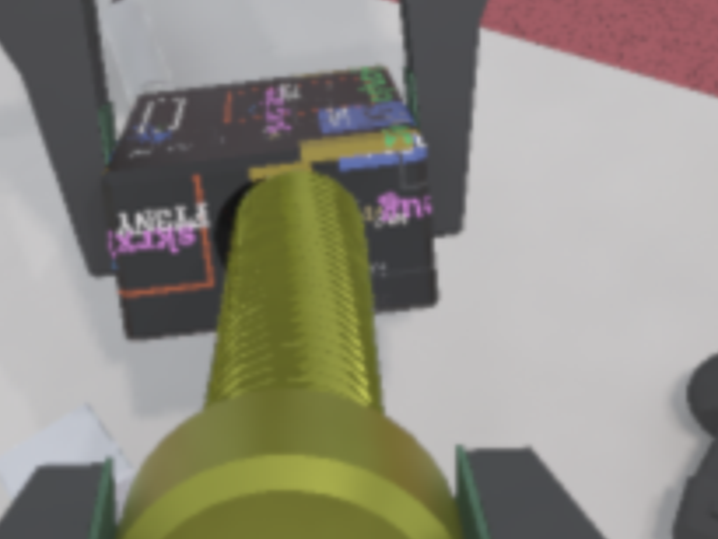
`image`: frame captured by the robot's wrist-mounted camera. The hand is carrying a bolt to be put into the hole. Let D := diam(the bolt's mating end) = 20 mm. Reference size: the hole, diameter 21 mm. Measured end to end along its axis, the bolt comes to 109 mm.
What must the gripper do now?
Swing the bolt's rear end 2° right, pivoting on its tip. Move the bolt 3.8 mm left and 8.5 mm away from the camera. Then slide it straight in.
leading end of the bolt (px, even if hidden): [298, 230]
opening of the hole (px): [275, 235]
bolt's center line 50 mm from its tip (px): [295, 358]
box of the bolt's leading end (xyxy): [239, 172, 358, 286]
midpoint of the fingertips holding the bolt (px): [287, 534]
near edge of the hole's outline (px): [271, 176]
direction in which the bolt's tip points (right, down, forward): [0.03, -0.27, 0.96]
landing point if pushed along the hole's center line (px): [294, 186]
